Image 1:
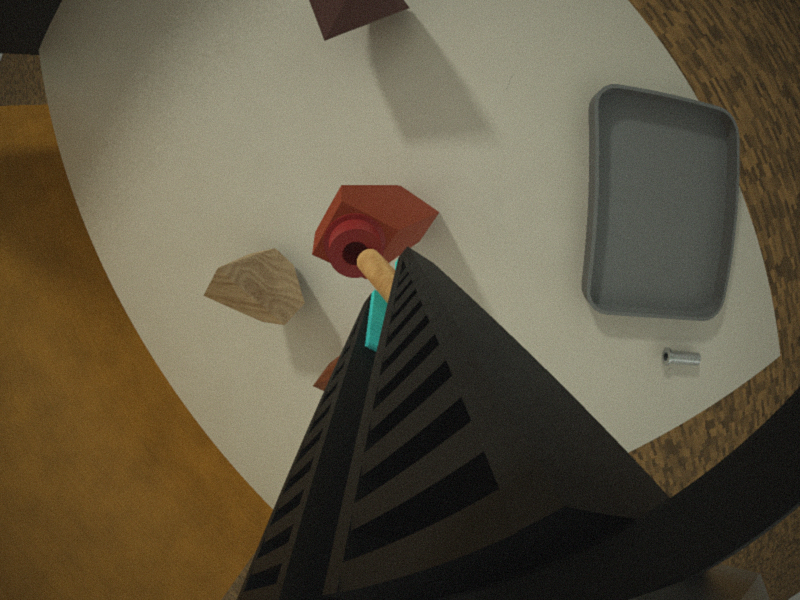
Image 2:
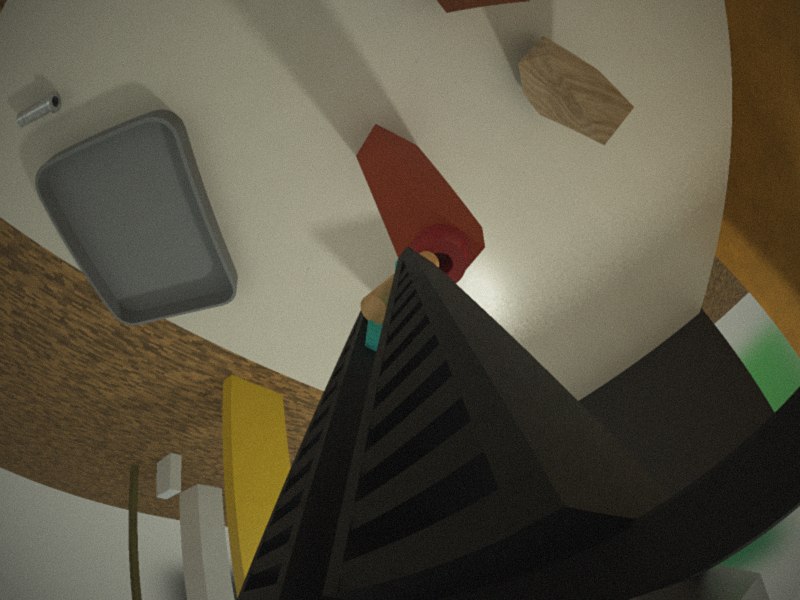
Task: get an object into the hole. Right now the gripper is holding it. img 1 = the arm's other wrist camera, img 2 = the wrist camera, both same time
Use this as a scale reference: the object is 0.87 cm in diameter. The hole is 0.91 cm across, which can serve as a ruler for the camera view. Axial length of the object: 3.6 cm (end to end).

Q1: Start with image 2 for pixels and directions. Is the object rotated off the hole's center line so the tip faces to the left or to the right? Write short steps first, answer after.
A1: Tip at (427, 262)
30 mm back along its center line: (385, 300)
If it were straight, that would be at (417, 308)
The difference has a component of 33.5 px to the left
At about 3.59 px/mm, that's 33.5 / 3.59 = 9.3 mm
Its rear end leans asin(9.3 / 30) = 18° that way, so its tip points to the right
Final answer: Right
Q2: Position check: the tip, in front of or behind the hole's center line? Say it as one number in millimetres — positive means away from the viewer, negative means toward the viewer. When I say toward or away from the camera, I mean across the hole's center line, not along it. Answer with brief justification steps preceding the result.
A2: Image 2: tip at (427, 262), hole at (439, 264)
Image 1: tip at (368, 260), hole at (355, 254)
Let g be the gap along the axis, d the offset away from image 2's camera, and s the offset to the right in image 2
s ≈ -4.3 mm
In image 2 it looks 0.1 mm out along the axis: 0.43 g + 0.9 d + 0.04 s = 0.1
In image 1 it looks 2.6 mm out along the axis: 0.44 g - 0.89 d - 0.15 s = 2.6
Solving: g = 2.6 mm, d = -0.9 mm
Final answer: -0.9
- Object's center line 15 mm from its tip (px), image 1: (386, 280)
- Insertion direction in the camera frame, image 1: [-0.16, -0.54, 0.82]
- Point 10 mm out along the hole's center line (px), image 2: (437, 277)
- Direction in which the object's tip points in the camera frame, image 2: [0.46, -0.43, 0.78]
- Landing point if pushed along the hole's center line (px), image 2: (428, 259)
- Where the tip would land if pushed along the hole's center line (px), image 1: (367, 257)
